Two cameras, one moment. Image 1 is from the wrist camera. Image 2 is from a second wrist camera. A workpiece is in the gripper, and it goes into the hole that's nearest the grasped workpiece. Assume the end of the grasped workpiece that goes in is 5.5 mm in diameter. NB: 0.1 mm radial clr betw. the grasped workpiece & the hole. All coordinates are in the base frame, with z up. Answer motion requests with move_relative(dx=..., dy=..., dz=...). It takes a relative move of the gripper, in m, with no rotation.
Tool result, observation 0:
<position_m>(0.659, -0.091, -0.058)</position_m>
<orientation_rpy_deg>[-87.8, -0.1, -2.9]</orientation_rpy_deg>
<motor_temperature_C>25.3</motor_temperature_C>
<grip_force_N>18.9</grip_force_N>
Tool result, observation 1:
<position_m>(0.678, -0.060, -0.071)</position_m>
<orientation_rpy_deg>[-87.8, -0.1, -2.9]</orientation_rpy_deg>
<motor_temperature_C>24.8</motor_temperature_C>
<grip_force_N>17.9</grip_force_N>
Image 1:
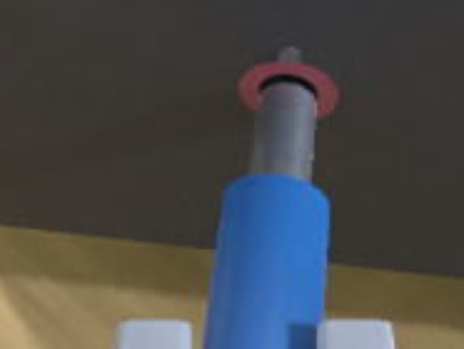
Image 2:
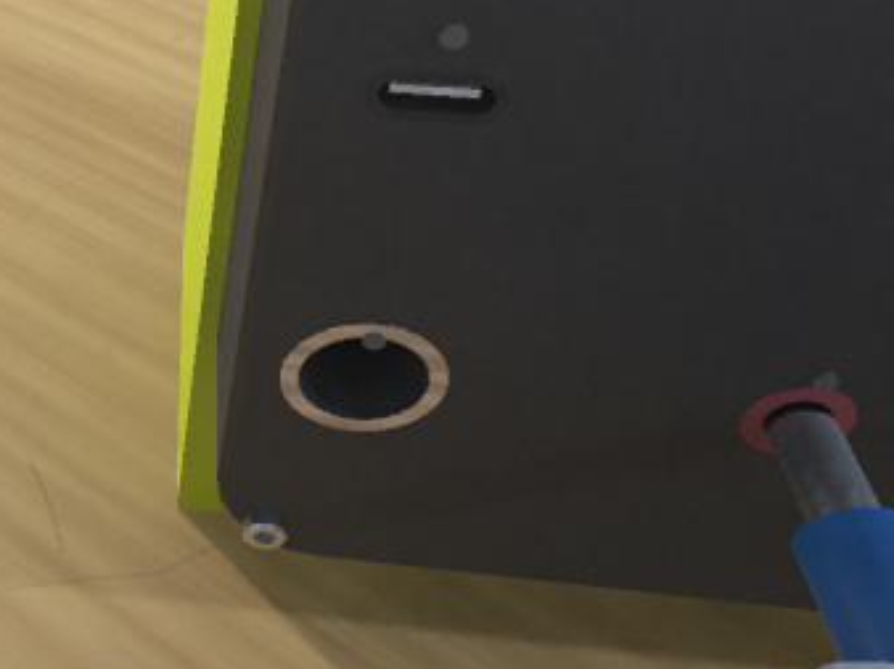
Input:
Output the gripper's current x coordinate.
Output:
0.678 m

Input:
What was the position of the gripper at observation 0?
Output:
(0.659, -0.091, -0.058)

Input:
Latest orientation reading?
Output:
[-87.8, -0.1, -2.9]
